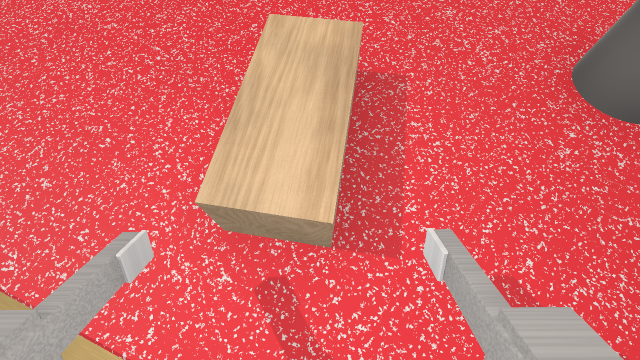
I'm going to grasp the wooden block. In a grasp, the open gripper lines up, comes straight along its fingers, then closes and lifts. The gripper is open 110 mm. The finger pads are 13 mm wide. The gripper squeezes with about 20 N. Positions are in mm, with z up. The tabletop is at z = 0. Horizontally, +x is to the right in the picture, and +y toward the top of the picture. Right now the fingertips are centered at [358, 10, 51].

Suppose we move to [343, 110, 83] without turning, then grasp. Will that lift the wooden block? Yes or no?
No

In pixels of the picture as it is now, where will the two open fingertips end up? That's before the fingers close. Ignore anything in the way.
[140, 12] and [377, 8]

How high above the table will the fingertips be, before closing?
83 mm
